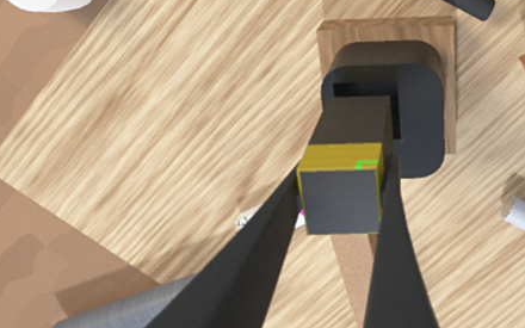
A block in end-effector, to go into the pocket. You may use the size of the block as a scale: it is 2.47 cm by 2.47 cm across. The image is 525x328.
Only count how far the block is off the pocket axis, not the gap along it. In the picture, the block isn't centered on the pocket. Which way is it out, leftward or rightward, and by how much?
Leftward, 1.0 mm
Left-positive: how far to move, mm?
-1.0 mm
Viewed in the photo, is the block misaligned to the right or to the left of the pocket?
Left
